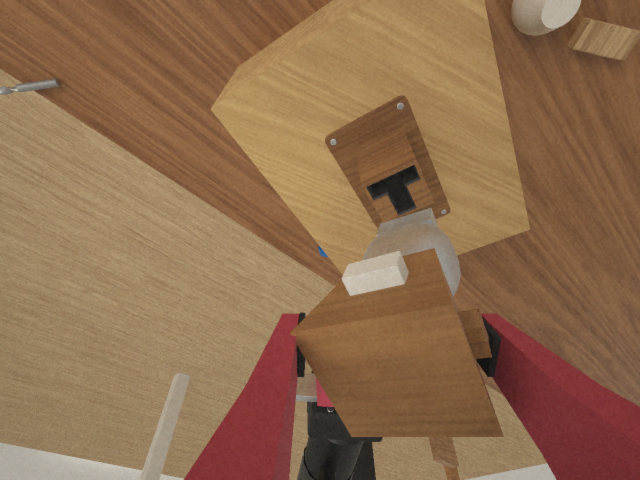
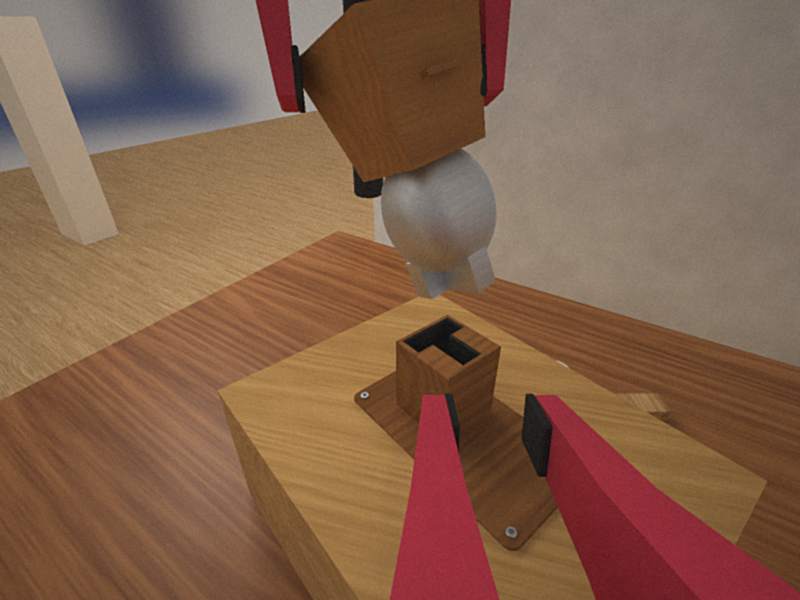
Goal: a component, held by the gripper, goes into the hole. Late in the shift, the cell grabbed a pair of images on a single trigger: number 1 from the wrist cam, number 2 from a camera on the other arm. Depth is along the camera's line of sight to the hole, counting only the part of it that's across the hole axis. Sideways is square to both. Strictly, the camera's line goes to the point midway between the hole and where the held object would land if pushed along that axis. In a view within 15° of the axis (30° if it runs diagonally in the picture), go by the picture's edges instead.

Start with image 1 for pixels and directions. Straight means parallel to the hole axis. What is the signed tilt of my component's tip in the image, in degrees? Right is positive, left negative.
11°
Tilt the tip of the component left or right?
Left
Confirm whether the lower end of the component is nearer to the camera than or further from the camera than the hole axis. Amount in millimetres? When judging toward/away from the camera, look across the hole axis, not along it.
5.6 mm further
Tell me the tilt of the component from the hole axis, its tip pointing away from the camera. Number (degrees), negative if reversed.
20
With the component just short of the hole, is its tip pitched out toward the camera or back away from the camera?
Back away from the camera
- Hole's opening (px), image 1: (398, 194)
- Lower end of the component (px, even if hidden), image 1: (414, 237)
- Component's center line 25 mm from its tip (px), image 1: (410, 260)
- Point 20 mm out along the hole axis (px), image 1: (405, 214)
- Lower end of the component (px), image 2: (463, 285)
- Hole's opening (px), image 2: (448, 343)
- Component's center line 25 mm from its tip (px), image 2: (444, 228)
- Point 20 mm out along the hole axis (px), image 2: (450, 307)
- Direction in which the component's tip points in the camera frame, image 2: [0.34, 0.87, 0.35]
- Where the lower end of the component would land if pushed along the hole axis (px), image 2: (457, 349)
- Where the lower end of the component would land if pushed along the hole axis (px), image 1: (402, 201)
